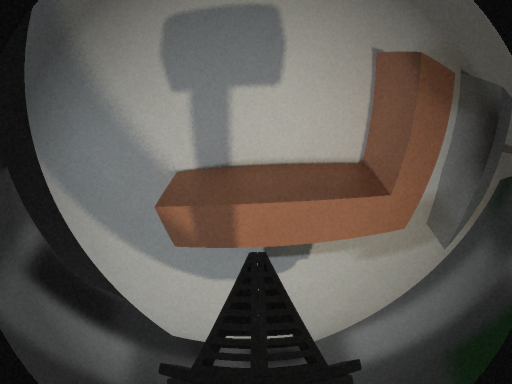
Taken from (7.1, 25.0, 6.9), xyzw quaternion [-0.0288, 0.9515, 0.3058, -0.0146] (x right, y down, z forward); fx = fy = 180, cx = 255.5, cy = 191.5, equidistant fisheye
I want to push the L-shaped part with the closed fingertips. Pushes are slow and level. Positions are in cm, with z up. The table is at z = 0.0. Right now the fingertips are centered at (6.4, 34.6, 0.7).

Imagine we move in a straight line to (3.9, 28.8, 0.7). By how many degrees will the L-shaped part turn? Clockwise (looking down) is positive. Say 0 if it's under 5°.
0
